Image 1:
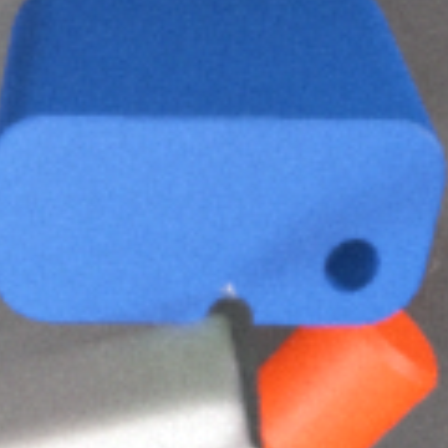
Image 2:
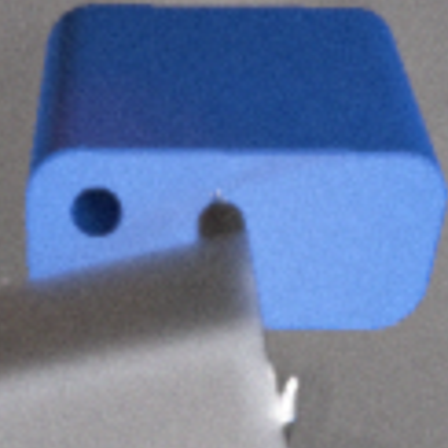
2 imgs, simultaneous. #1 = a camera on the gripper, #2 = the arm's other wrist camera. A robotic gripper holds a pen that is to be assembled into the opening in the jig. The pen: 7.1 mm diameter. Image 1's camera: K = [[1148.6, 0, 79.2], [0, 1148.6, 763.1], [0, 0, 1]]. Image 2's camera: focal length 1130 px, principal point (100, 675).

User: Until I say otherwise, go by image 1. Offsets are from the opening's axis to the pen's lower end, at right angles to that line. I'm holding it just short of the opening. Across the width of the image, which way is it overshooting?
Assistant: To the left.

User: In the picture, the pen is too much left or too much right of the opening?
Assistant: Too much left

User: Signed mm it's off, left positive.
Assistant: 17.8 mm
